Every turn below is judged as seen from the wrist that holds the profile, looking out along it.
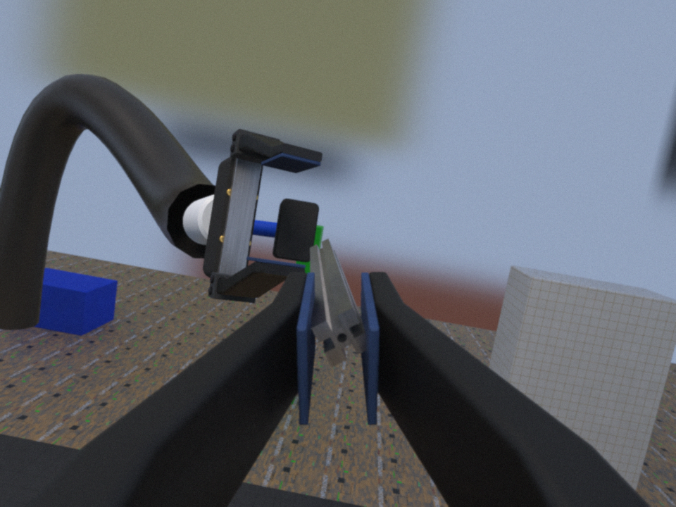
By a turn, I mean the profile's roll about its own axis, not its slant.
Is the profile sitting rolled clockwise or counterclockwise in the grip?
counterclockwise

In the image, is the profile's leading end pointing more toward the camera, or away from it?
away
